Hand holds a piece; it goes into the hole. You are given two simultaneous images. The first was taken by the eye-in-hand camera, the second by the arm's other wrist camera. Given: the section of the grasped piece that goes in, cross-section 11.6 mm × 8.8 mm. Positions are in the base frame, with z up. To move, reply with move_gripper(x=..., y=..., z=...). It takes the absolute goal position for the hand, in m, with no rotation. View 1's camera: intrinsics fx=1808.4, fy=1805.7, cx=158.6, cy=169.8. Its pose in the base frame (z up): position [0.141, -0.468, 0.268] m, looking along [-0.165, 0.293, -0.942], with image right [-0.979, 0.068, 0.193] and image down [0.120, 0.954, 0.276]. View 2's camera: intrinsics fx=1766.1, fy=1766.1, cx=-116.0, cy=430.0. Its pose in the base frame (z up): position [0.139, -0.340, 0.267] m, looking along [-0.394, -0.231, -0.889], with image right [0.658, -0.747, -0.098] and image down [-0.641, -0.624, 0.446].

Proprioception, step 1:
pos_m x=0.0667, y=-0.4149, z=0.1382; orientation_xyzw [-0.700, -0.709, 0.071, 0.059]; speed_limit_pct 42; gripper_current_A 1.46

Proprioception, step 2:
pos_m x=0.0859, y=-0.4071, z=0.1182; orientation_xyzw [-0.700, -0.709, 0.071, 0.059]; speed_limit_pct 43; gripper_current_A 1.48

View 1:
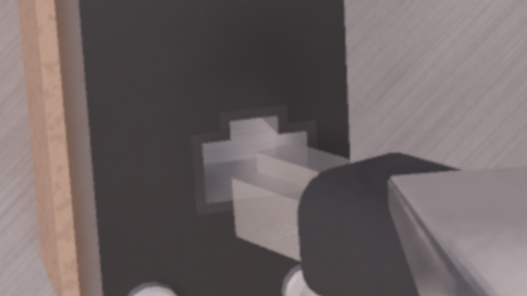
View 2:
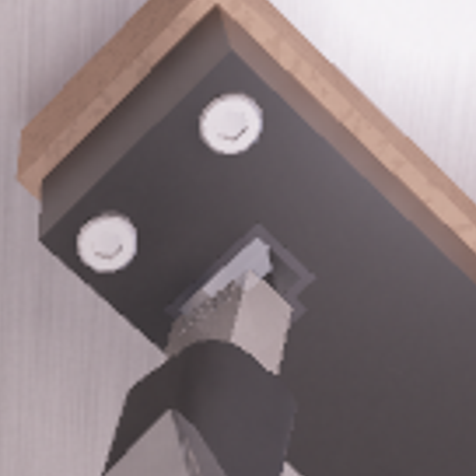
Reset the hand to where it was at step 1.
move_gripper(x=0.0667, y=-0.4149, z=0.1382)
